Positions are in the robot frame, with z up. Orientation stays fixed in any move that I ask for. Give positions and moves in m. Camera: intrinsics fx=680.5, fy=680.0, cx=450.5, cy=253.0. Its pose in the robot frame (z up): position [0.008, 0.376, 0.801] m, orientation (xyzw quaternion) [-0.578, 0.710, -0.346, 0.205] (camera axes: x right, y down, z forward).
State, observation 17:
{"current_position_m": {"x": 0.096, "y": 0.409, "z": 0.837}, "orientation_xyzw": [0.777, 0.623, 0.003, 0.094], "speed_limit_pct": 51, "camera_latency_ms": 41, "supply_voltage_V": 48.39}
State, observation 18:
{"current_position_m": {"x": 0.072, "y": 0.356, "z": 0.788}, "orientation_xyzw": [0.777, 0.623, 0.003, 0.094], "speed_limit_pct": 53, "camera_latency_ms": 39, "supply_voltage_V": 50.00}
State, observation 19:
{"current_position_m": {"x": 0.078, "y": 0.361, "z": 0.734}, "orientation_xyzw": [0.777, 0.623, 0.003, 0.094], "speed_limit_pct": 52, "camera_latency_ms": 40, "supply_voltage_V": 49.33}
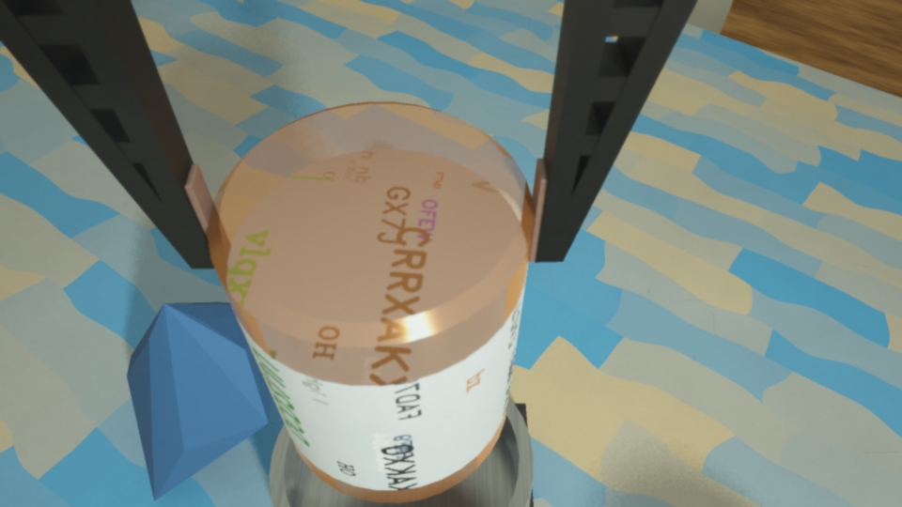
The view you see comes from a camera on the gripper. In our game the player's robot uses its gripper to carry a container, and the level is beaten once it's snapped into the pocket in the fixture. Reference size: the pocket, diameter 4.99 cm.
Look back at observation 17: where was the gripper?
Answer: {"x": 0.096, "y": 0.409, "z": 0.837}
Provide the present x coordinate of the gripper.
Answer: 0.078 m
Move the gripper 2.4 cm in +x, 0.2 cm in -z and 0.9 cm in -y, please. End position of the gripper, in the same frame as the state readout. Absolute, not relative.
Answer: {"x": 0.102, "y": 0.352, "z": 0.732}
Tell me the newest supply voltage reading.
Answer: 49.33 V
